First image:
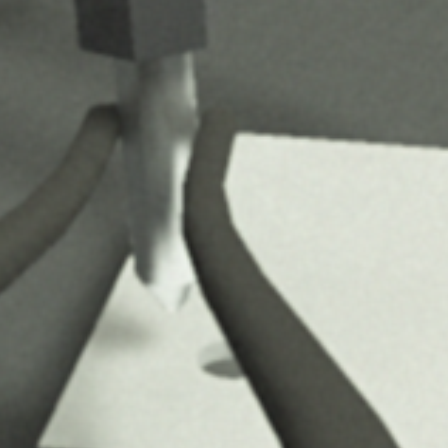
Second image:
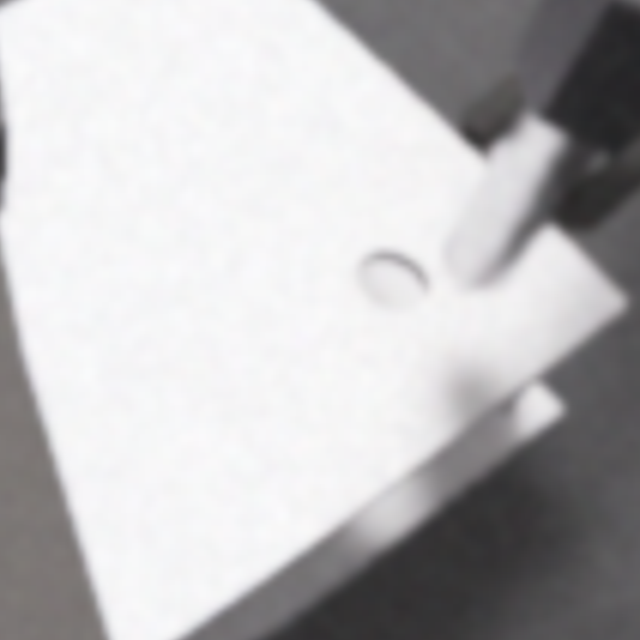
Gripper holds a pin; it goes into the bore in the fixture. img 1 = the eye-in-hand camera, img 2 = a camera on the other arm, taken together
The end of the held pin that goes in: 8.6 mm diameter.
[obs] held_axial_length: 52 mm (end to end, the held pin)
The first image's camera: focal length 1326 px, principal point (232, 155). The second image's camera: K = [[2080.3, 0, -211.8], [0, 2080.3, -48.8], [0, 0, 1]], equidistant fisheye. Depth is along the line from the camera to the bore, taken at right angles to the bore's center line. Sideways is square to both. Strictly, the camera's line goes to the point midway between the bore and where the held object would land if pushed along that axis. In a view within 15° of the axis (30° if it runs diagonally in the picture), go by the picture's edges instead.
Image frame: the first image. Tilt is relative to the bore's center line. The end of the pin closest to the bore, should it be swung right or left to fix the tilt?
It should be swung left.
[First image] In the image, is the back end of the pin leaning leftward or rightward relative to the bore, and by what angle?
Leftward, 4°
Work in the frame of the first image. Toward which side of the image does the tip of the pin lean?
Right
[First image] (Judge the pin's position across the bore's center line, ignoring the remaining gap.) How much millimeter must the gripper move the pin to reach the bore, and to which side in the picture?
7.1 mm to the right
